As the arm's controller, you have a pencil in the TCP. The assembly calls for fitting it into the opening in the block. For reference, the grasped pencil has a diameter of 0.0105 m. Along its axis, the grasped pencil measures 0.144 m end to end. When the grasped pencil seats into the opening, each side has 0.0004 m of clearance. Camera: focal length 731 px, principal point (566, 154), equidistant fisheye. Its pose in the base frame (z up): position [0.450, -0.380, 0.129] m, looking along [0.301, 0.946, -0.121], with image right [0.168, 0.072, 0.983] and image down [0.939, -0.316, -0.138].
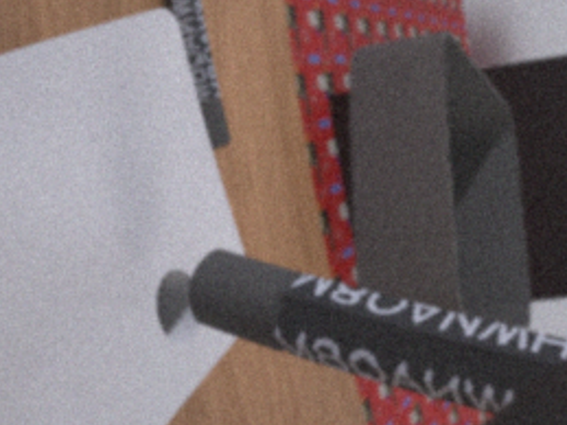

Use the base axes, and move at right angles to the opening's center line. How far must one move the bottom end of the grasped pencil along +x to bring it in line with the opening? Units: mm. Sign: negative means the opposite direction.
5.5
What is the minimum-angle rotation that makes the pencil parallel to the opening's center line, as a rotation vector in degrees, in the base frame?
[-8, -16, 0]
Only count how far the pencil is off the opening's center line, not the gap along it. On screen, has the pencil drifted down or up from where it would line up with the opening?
Up
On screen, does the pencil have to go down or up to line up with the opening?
Down
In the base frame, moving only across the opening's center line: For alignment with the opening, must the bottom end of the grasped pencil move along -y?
No
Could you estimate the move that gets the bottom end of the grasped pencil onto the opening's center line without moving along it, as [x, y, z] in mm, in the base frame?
[5.5, 5.1, 0.0]
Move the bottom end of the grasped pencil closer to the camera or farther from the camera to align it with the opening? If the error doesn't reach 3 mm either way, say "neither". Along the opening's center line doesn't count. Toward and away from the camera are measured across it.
Farther
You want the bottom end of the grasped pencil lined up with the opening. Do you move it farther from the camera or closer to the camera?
Farther
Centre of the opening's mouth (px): (179, 306)
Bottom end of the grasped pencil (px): (207, 285)
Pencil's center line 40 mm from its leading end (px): (489, 367)
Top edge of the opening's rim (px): (176, 269)
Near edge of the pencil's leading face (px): (189, 286)
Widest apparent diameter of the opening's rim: 75 px
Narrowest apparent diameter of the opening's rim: 45 px
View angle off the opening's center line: 52°
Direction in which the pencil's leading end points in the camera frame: [-0.97, -0.18, 0.17]
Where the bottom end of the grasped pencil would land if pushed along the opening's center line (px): (148, 289)
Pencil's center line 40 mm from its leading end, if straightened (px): (493, 257)
